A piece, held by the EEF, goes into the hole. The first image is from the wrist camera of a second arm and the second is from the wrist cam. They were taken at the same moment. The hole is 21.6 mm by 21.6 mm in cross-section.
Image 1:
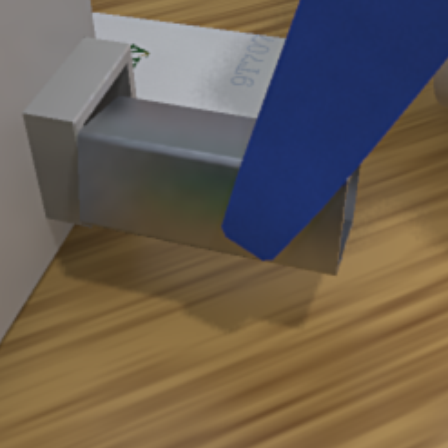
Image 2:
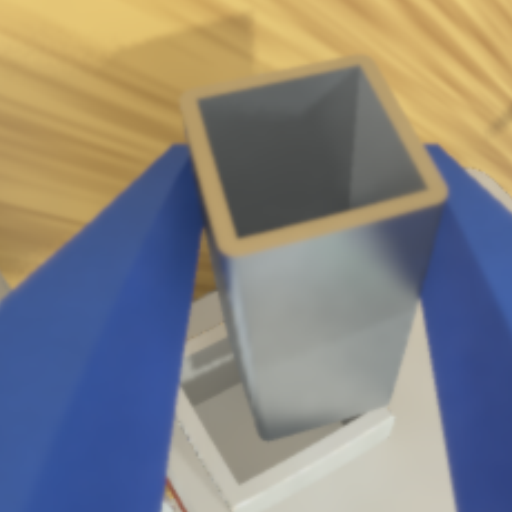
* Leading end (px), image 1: (101, 158)
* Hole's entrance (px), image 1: (112, 135)
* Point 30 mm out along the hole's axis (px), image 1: (254, 160)
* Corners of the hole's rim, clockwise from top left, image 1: (127, 62), (137, 143), (97, 208), (82, 125)
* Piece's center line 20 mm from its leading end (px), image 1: (197, 175)
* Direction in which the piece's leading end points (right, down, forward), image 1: [-0.96, -0.16, 0.23]
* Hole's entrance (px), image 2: (266, 390)
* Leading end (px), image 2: (306, 364)
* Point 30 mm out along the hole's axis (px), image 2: (252, 292)
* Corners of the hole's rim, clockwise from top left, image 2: (168, 365), (291, 303), (369, 411), (238, 485)
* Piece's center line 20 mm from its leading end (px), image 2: (306, 301)
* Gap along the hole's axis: 0.7 mm
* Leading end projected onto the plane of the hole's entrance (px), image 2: (306, 366)
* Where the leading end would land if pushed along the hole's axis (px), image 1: (98, 157)

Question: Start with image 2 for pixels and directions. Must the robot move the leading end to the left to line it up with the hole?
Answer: Yes

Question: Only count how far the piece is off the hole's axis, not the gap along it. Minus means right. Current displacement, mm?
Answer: -6.2 mm

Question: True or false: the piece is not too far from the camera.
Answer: False

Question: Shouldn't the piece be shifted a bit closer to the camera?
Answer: Yes

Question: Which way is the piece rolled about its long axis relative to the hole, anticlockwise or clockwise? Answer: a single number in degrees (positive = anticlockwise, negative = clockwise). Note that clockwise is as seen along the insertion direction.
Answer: -14

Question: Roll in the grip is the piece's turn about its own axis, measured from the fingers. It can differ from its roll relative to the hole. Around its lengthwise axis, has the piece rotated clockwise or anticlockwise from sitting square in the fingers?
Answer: Anticlockwise

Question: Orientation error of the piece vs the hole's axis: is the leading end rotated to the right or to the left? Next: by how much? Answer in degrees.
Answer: 0°

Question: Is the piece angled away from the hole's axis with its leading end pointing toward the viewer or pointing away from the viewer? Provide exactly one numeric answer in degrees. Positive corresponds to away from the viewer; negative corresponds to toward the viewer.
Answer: 0
